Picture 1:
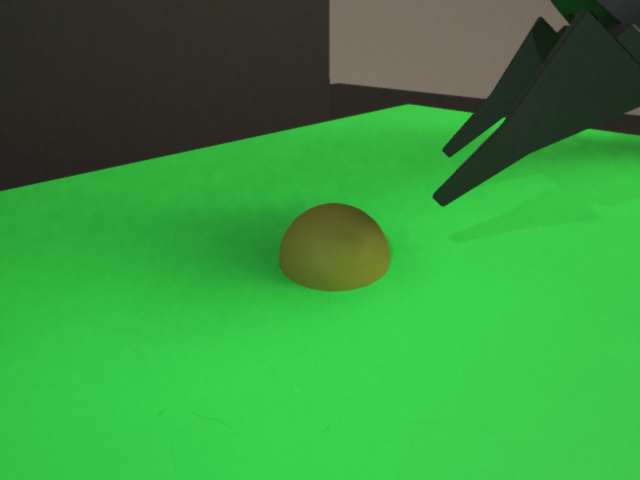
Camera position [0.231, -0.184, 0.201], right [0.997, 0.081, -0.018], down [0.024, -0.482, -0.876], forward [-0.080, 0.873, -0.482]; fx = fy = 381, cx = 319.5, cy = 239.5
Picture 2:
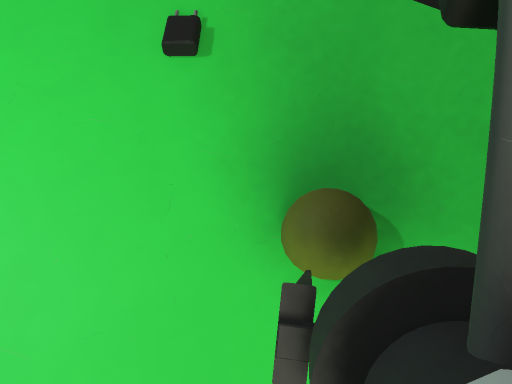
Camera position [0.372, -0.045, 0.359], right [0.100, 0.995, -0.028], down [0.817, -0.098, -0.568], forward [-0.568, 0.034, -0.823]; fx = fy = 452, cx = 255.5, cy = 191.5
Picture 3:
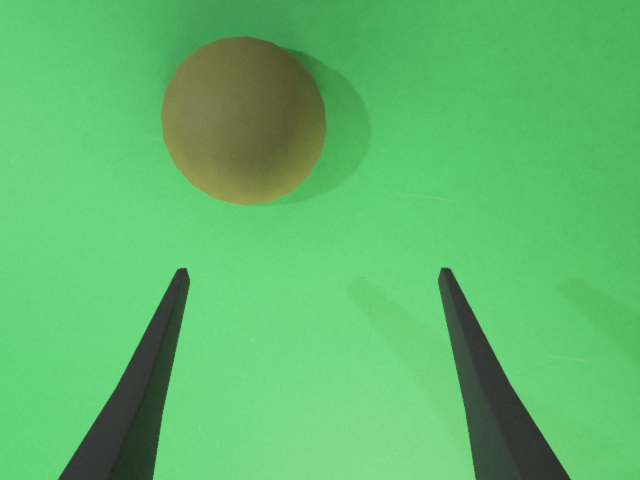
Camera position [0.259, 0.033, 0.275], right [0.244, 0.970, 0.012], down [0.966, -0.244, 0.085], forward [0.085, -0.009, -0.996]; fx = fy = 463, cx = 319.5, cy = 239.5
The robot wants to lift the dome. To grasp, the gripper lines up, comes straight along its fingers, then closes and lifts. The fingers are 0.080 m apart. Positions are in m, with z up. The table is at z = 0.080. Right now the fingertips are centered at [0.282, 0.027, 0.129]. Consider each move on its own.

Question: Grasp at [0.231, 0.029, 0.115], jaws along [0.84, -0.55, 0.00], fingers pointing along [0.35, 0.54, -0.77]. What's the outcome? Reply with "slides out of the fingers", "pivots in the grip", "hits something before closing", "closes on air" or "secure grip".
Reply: closes on air

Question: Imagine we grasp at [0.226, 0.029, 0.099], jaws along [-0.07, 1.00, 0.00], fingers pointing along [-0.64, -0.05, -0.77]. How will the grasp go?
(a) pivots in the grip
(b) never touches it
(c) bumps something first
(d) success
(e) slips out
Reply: c
